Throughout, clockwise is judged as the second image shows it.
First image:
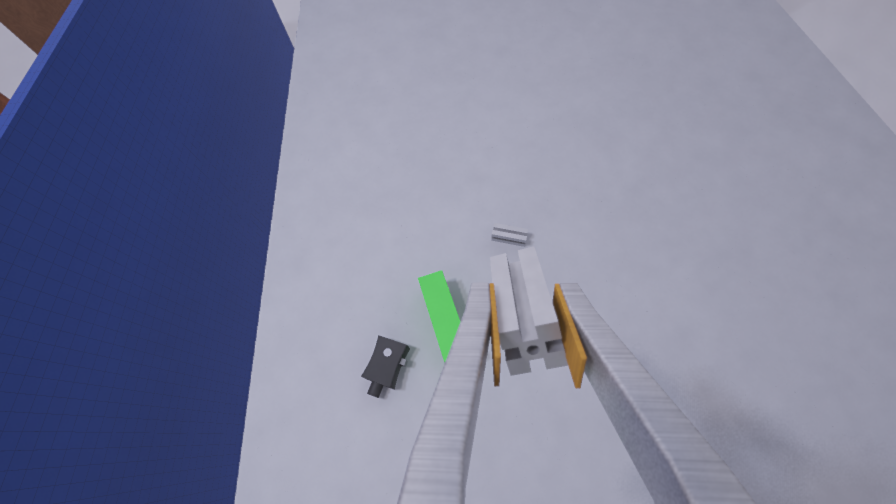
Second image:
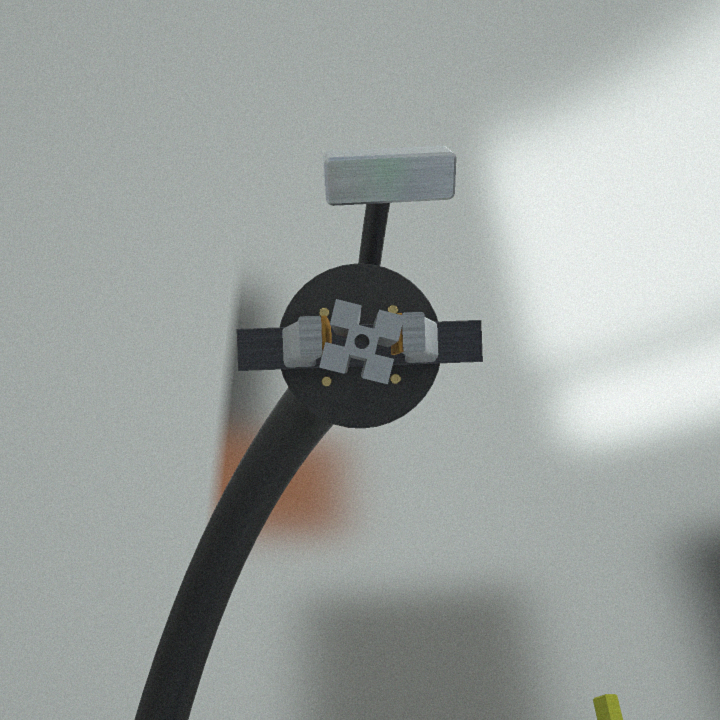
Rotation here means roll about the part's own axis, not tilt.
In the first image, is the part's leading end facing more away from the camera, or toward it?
away
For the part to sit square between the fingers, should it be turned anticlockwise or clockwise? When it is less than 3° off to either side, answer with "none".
anticlockwise
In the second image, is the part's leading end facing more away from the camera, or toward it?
toward
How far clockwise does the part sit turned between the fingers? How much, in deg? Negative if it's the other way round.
16
